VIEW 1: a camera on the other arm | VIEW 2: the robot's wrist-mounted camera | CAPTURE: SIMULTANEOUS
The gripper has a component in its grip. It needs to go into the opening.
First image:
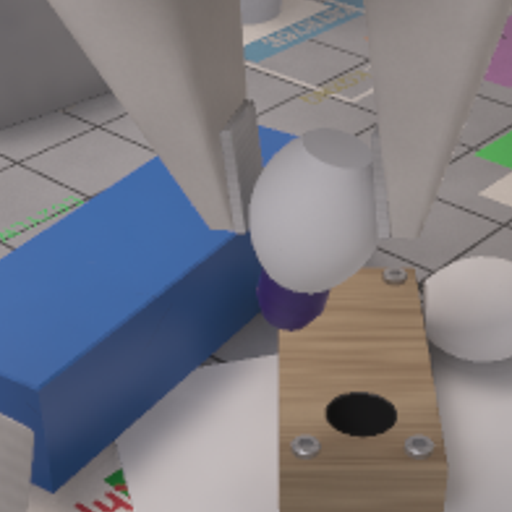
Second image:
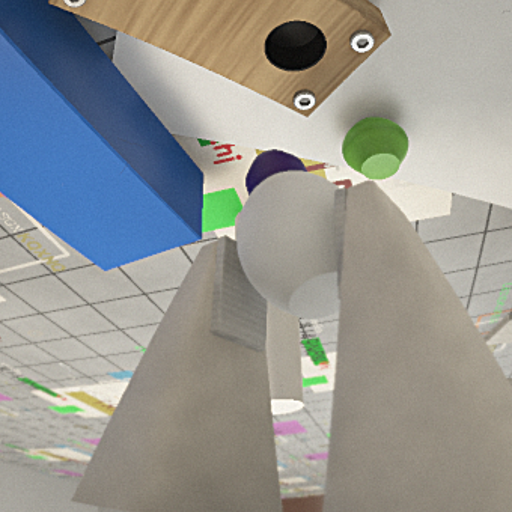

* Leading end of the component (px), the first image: (284, 315)
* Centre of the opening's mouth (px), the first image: (361, 413)
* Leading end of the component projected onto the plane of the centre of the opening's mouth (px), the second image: (265, 93)
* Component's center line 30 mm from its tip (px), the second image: (309, 260)
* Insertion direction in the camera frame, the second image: [-0.09, -0.86, 0.51]

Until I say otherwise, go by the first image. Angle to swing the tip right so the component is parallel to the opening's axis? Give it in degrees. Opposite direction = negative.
14

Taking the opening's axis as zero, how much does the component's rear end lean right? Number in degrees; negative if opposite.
14

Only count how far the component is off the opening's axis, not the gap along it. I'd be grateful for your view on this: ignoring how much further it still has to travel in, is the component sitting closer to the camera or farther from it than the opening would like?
closer
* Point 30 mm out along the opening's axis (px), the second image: (308, 126)
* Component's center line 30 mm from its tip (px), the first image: (324, 189)
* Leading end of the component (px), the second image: (270, 165)

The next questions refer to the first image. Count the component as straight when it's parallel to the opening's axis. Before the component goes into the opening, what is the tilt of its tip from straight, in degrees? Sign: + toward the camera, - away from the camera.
-3°

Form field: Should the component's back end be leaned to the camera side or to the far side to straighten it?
The back end should be leaned 3° to the far side.
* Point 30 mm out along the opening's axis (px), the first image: (367, 295)
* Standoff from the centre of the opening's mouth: 26.7 mm
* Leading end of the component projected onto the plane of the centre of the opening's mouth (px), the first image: (284, 420)
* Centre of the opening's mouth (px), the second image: (295, 46)

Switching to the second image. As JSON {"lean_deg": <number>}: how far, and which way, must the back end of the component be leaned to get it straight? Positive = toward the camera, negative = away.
{"lean_deg": -8}

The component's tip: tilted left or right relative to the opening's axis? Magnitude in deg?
Left, 12°

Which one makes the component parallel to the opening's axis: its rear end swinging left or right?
Left
